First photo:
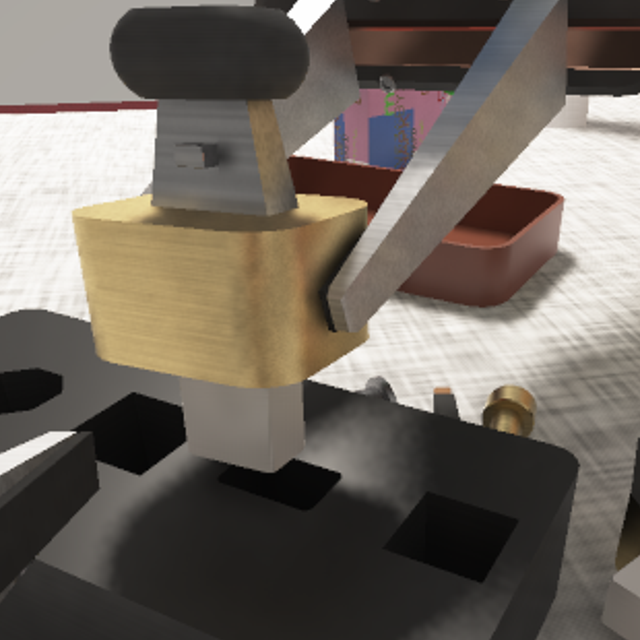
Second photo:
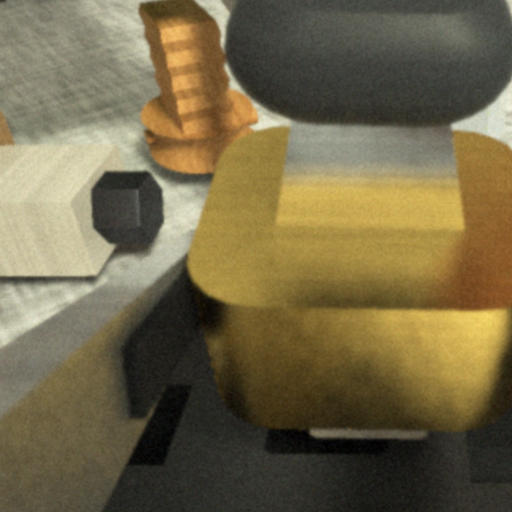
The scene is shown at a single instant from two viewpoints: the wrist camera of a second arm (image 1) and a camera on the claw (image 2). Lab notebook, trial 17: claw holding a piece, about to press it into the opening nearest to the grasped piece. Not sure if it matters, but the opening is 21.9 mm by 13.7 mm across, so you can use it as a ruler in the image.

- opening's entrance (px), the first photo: (279, 477)
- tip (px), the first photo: (247, 451)
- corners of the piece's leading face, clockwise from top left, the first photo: (189, 453), (225, 431), (304, 449), (272, 473)
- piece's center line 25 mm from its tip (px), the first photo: (236, 329)
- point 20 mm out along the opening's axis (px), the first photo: (271, 388)
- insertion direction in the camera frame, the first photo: [-0.01, 0.83, 0.56]
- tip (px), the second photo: (369, 409)
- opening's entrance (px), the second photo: (329, 422)
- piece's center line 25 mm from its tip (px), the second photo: (370, 315)
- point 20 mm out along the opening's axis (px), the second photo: (318, 342)
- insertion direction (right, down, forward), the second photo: [0.03, 0.81, 0.58]
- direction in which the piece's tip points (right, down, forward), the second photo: [-0.03, 0.74, 0.67]
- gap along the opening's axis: 3.8 mm
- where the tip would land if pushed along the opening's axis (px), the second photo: (370, 423)
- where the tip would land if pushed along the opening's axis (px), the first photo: (249, 467)
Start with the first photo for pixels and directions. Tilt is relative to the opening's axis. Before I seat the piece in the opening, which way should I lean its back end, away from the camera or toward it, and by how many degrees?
Toward the camera, by 7 degrees.
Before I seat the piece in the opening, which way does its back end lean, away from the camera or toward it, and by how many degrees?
Away from the camera, by 7 degrees.
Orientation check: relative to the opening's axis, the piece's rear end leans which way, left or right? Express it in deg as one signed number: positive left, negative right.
-1
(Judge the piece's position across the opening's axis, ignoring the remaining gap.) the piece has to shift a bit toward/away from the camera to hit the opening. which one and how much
toward, 4.7 mm
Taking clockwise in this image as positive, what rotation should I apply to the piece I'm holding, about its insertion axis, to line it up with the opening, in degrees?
+2°
